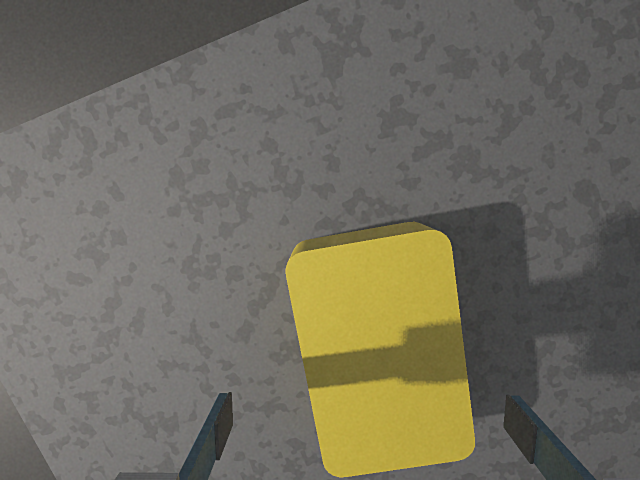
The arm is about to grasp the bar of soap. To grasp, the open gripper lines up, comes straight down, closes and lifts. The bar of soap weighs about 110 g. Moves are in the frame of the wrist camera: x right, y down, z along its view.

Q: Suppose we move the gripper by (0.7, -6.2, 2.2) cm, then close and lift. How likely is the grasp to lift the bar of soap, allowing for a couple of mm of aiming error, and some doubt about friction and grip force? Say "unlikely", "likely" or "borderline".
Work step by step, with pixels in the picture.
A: Open fingertips: (264, 219) and (491, 220)
Their height above the table: 1.0 cm
Way in: clear.
The fingers overlap it by 1.7 cm from their tips.
They only catch its edge, so the first finger pushes it aside.
Answer: unlikely
